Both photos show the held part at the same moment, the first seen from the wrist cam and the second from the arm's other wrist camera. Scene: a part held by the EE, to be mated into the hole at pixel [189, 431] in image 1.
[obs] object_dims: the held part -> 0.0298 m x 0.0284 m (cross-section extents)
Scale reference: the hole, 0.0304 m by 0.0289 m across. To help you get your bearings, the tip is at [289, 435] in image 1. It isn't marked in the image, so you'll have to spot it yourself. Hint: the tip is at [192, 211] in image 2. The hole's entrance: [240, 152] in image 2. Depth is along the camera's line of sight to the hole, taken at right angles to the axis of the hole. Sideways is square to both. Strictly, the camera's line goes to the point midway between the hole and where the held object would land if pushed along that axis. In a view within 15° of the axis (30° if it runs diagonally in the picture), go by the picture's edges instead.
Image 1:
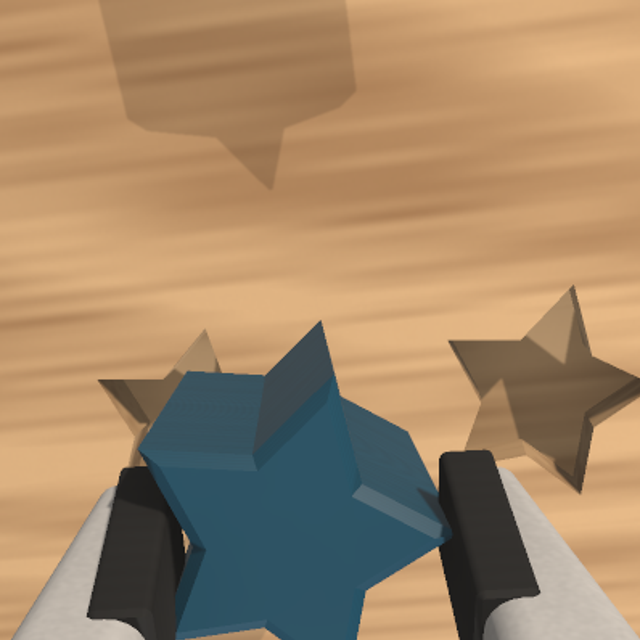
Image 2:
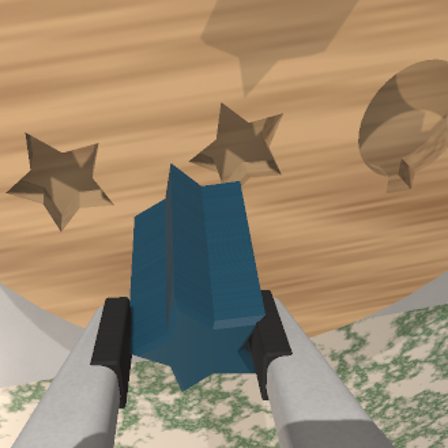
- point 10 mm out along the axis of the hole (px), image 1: [176, 448]
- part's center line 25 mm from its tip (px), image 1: [288, 478]
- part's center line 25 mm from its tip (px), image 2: [196, 271]
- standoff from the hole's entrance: 22.1 mm
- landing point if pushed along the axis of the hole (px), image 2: [180, 173]
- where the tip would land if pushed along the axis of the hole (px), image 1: [306, 399]
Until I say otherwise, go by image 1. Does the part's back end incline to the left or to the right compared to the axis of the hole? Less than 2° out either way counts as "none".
right
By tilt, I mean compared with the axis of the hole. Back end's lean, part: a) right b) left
a
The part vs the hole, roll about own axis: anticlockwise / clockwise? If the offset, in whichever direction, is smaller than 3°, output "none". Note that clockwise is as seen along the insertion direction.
clockwise
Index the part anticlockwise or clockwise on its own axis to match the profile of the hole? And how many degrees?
anticlockwise, 4°
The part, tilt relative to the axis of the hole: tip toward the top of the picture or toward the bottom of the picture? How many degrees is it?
down, 3°
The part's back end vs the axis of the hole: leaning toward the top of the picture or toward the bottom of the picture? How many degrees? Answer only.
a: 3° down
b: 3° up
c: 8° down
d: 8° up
b
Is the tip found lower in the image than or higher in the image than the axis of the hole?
higher
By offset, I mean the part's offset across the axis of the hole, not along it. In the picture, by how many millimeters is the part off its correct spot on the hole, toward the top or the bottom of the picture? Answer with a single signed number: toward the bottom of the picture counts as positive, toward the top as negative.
-5.2 mm
